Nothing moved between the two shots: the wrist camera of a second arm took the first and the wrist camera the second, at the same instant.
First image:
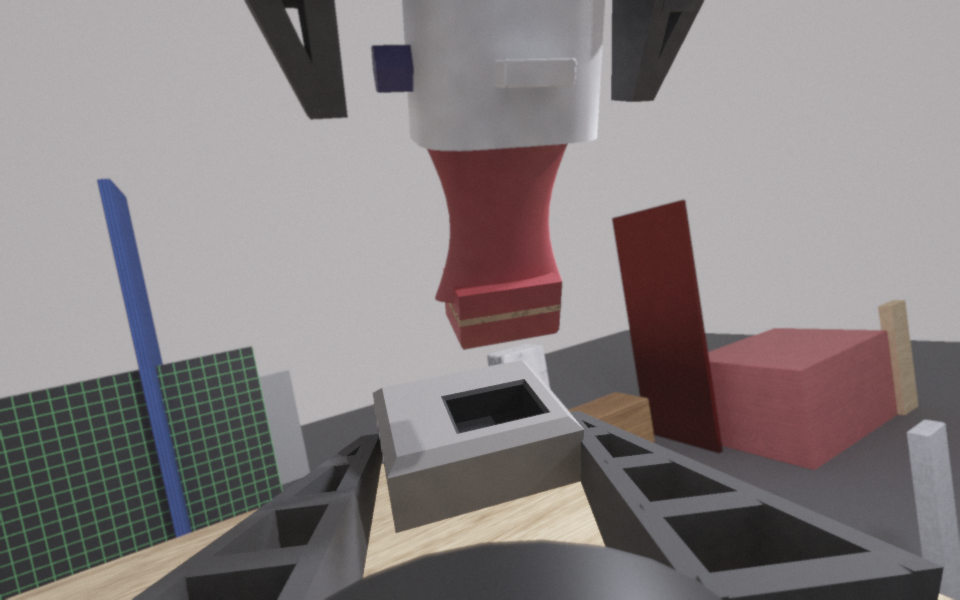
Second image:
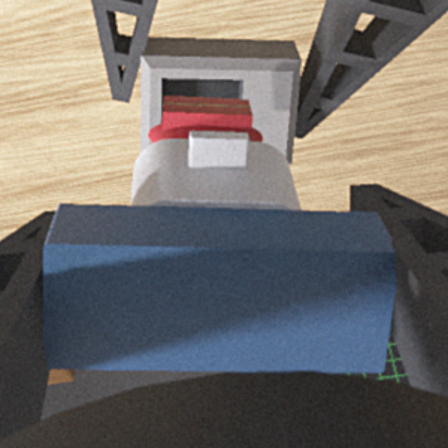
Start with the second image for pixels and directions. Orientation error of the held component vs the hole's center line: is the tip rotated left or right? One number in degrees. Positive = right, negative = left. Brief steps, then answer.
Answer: Tip at (204, 122)
50 mm back along its center line: (215, 246)
If it were straight, that would be at (212, 276)
The difference has a component of 4.7 px right
At about 6.53 px/mm, that's 4.7 / 6.53 = 0.7 mm
Its rear end leans asin(0.7 / 50) = 1° that way, so its tip points left
Answer: -1
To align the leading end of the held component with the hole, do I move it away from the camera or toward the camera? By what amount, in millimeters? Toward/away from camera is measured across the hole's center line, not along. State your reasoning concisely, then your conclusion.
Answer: The second image: tip at (204, 122), hole at (201, 104)
The first image: tip at (500, 325), hole at (493, 404)
Let g be the gap along the axis, d the offset away from the second image's camera, and s the offset to the right in the second image
s ≈ 0.5 mm
In the second image it looks 4.0 mm out along the axis: 0.45 g + 0.89 d = 4.0
In the first image it looks 14.5 mm out along the axis: 0.83 g + 0.52 d - 0.21 s = 14.5
Solving: g = 21.6 mm, d = -6.4 mm
Answer: 6.4 mm away
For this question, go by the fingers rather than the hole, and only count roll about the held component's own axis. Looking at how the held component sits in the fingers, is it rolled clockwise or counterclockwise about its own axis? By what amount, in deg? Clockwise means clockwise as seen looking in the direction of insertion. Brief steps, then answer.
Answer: Across its tip, its midline runs from (164, 121) to (244, 124)
Square in the fingers, that would run from (164, 126) to (244, 119)
So it's rolled about 7° clockwise
Answer: 7° clockwise
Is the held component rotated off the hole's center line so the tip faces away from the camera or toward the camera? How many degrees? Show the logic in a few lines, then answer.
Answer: Tip at (204, 122)
50 mm back along its center line: (215, 246)
If it were straight, that would be at (212, 276)
The difference has a component of 27.8 px toward the camera
At about 5.36 px/mm, that's 27.8 / 5.36 = 5.2 mm
Its rear end leans asin(5.2 / 50) = 6° that way, so its tip points away from the camera
Answer: 6° away
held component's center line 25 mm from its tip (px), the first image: (500, 196)
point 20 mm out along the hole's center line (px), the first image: (490, 321)
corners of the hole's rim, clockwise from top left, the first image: (444, 397), (522, 381), (545, 411), (459, 430)
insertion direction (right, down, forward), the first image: [0.05, 0.93, 0.36]
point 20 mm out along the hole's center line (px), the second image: (203, 144)
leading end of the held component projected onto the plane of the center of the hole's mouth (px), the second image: (202, 82)
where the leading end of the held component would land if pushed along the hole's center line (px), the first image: (503, 420)
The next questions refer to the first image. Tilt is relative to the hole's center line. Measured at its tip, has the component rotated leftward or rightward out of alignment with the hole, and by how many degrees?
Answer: Leftward, 2°
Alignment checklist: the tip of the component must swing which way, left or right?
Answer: right
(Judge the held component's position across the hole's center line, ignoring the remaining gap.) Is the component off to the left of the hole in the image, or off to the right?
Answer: It's off to the right.
